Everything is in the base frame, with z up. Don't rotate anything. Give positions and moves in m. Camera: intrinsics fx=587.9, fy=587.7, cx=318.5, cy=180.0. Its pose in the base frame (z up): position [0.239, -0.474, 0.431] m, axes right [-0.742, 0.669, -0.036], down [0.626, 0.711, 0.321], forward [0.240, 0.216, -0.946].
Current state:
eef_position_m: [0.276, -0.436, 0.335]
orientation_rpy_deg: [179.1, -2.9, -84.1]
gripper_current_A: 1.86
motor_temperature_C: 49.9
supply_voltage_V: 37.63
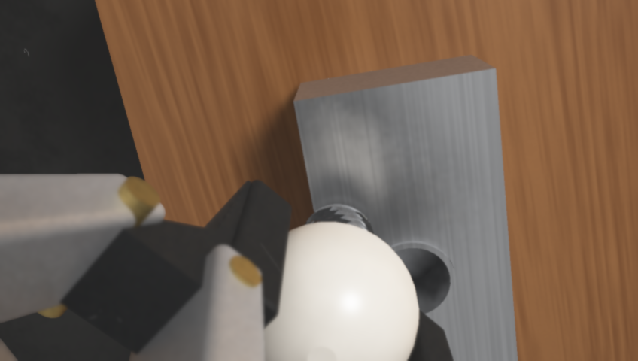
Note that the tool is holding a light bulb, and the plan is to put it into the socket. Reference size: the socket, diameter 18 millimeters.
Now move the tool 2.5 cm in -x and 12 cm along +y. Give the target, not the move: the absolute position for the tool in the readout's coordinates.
[0.251, -0.316, 0.335]

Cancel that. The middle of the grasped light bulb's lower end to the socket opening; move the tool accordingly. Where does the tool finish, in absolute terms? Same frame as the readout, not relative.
[0.271, -0.416, 0.334]
